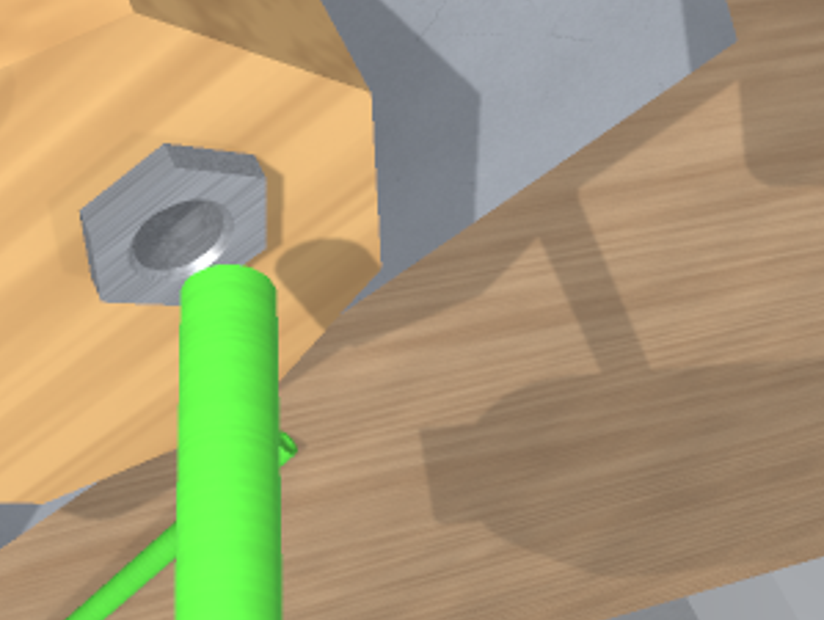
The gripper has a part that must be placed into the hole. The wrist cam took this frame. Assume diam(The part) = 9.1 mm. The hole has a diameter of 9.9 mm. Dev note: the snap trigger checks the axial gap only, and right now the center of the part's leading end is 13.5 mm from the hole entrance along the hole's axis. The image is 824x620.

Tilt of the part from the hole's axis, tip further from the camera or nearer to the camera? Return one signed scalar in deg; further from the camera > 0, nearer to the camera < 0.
7

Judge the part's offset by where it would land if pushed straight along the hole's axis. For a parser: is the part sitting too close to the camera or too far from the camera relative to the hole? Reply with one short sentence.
It is too close to the camera.

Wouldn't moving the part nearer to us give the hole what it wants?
No
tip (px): (228, 296)
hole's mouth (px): (181, 241)
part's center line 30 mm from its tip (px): (228, 584)
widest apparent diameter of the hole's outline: 97 px
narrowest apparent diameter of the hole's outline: 61 px
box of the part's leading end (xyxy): [180, 264, 276, 326]
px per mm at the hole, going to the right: 9.8
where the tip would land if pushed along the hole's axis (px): (179, 189)
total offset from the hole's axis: 7.7 mm
